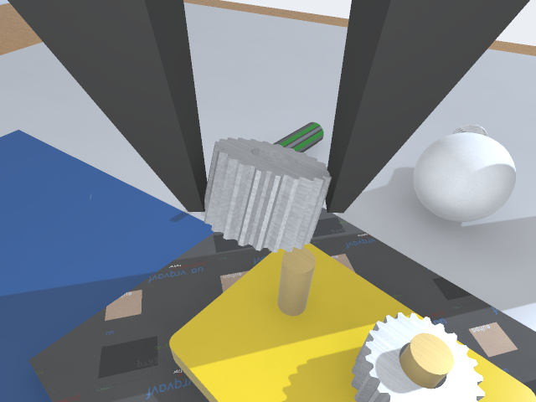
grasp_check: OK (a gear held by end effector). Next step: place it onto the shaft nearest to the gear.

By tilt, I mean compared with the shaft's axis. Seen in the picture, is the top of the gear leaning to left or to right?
right

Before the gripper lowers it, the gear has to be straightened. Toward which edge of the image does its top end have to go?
Left

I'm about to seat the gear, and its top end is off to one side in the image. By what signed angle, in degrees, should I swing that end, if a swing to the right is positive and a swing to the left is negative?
-10°

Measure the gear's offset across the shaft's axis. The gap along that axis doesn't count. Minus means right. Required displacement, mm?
-16.8 mm

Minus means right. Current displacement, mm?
16.8 mm

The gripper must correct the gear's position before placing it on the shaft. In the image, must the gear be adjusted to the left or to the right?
To the right

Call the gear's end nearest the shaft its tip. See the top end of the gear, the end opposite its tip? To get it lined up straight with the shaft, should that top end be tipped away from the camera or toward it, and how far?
Toward the camera, 20 degrees.

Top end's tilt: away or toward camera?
away

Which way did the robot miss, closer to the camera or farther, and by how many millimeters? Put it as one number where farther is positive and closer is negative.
-5.4 mm
